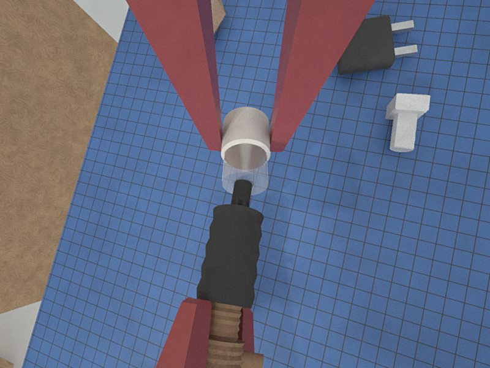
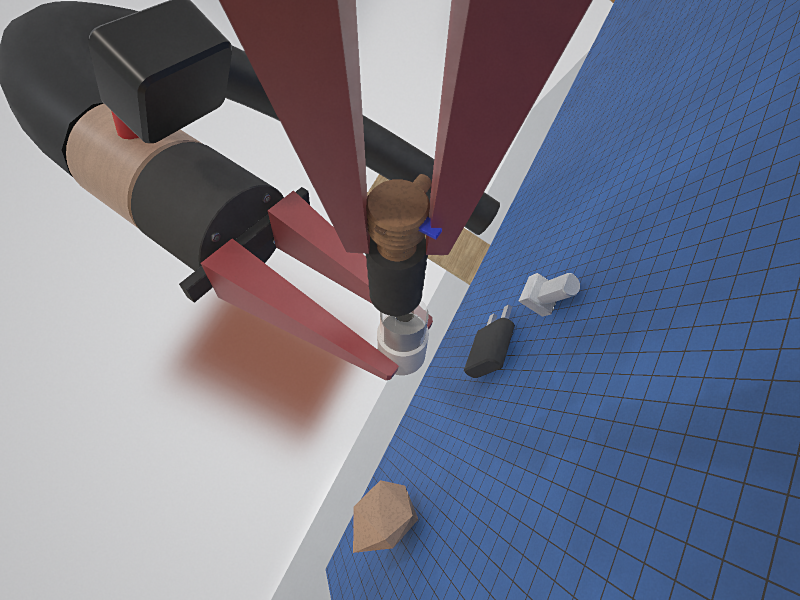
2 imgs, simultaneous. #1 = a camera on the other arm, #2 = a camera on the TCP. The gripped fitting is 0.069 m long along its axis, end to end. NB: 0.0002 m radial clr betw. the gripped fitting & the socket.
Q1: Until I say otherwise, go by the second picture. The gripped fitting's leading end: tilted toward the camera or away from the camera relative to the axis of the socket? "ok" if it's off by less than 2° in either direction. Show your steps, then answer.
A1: Leading end at [395, 307]
50 mm back along its center line: [397, 241]
If it were straight, that would be at [398, 224]
The difference has a component of 15.8 px toward the camera
At about 2.24 px/mm, that's 15.8 / 2.24 = 7.1 mm
Its back end leans asin(7.1 / 50) = 8° that way, so its leading end points away from the camera
=> away
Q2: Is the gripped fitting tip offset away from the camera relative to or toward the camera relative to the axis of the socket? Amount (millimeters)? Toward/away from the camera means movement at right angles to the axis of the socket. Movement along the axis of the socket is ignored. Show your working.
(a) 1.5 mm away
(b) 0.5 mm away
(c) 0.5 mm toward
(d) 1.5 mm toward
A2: The second picture: leading end at [395, 307], socket at [404, 313]
The first picture: leading end at [243, 183], socket at [245, 184]
Let g be the gap along the axis, d the offset away from the second picture's camera, and s the offset to the right in the second picture
s ≈ -3.8 mm
In the second picture it looks 2.2 mm out along the axis: 0.54 g + 0.84 d + 0.02 s = 2.2
In the first picture it looks -0.5 mm out along the axis: 0.86 g - 0.27 d + 0.43 s = -0.5
Solving: g = 1.8 mm, d = 1.5 mm
=> a
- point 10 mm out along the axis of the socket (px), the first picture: [244, 204]
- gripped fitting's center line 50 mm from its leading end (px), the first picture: [223, 309]
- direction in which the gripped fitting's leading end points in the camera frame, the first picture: [0.14, -0.88, 0.45]
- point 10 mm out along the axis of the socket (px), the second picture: [405, 300]
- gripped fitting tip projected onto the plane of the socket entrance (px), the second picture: [395, 309]
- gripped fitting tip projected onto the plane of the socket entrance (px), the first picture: [243, 180]
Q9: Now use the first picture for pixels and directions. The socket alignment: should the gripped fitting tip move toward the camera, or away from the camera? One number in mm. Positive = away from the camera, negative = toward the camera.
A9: 4.1
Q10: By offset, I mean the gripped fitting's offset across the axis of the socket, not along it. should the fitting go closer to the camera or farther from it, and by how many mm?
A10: farther from the camera, 4.1 mm
